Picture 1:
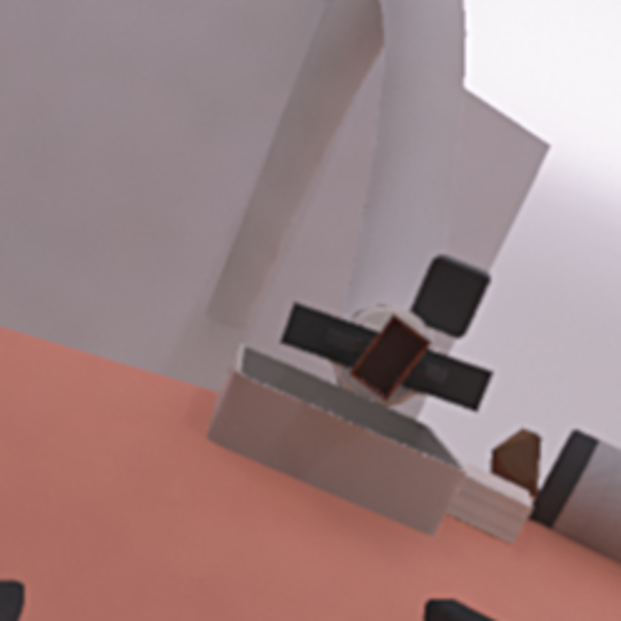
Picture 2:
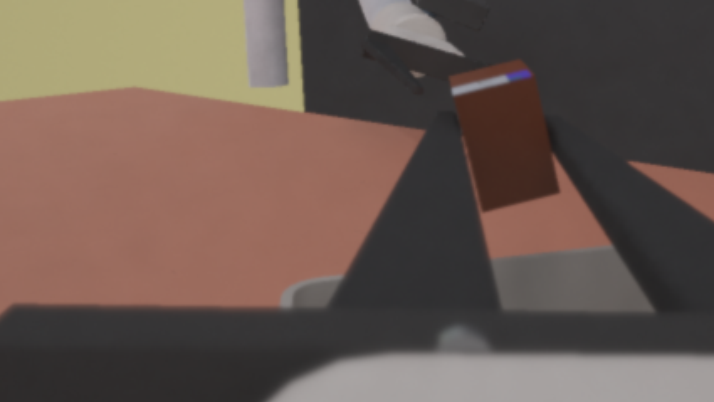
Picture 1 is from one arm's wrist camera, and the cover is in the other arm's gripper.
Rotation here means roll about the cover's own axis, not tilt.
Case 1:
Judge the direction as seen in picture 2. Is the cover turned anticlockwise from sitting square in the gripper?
yes

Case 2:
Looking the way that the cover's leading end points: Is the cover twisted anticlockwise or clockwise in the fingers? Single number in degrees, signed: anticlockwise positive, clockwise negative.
17

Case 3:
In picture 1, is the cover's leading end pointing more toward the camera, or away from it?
toward

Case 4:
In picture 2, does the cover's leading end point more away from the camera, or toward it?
away

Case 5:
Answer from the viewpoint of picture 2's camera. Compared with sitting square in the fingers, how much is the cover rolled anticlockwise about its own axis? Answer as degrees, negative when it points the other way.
17

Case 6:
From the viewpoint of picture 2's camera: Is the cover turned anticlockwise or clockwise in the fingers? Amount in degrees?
17° anticlockwise
